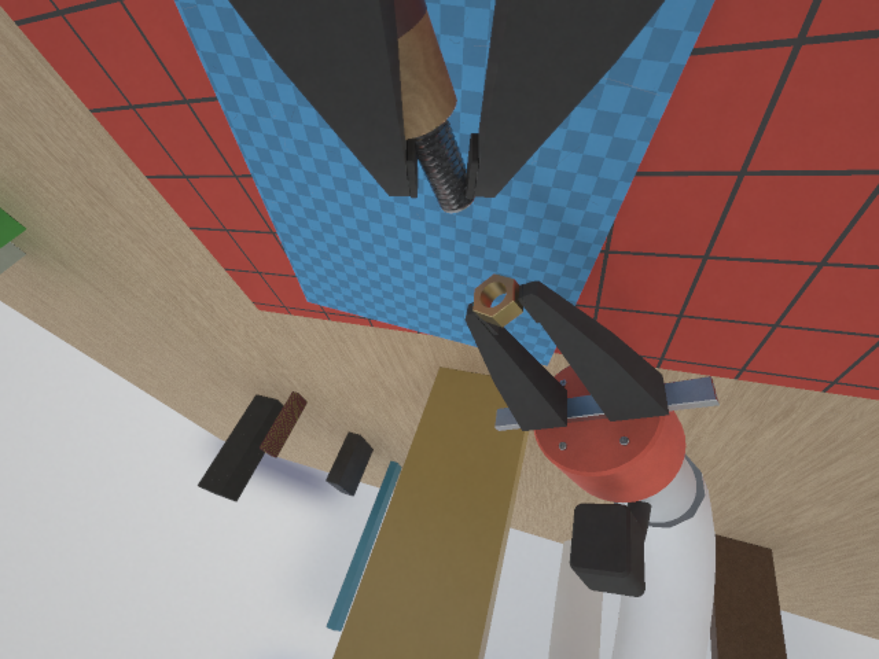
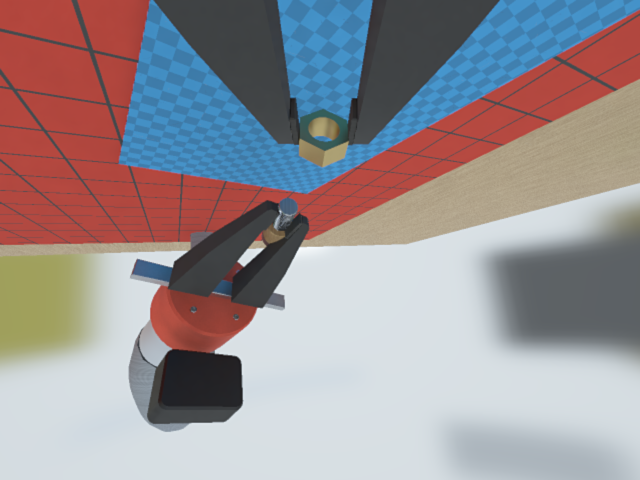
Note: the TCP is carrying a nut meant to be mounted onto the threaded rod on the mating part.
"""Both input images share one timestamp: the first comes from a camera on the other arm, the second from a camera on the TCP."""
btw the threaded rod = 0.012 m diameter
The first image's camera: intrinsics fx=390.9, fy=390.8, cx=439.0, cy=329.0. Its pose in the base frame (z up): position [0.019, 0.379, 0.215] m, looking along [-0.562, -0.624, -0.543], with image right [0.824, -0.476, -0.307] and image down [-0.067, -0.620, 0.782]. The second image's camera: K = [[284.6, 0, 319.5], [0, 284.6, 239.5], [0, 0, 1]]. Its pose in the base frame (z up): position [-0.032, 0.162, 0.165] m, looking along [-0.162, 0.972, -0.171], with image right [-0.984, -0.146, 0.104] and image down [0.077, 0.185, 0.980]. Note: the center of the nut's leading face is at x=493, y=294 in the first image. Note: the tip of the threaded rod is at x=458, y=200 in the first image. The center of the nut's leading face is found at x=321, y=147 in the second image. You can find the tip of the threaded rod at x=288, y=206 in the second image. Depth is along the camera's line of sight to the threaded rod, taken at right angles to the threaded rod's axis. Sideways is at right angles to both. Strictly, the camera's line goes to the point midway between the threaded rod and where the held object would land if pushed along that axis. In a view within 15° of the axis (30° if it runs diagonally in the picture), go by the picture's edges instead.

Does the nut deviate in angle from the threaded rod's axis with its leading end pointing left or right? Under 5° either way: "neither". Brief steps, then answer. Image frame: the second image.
Leading end at x=321, y=147
10 mm back along its center line: x=324, y=129
If it were straight, that would be at x=329, y=131
The difference has a component of 5.5 px left
At about 2.54 px/mm, that's 5.5 / 2.54 = 2.2 mm
Its back end leans asin(2.2 / 10) = 13° that way, so its leading end points right
Answer: Right
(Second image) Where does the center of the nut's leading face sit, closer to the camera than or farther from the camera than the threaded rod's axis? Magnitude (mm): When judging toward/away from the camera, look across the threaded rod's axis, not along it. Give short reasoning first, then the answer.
The second image: leading end at x=321, y=147, threaded rod at x=288, y=206
The first image: leading end at x=493, y=294, threaded rod at x=458, y=200
Let g be the gap along the axis, d the offset away from the second image's camera, and s the offset to the right in the second image
s ≈ 1.7 mm
In the second image it looks 29.0 mm out along the axis: 0.46 g + 0.89 d - 0.01 s = 29.0
In the first image it looks 41.2 mm out along the axis: 0.81 g - 0.58 d = 41.2
Solving: g = 54.2 mm, d = 4.6 mm
Answer: Farther, 4.6 mm
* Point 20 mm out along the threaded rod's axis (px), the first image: x=476, y=244
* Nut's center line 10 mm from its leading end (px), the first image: x=503, y=305
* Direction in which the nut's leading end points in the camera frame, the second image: [-0.10, 0.40, 0.91]
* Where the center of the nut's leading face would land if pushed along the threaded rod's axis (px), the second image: x=294, y=201
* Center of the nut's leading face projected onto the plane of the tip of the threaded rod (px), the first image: x=449, y=194
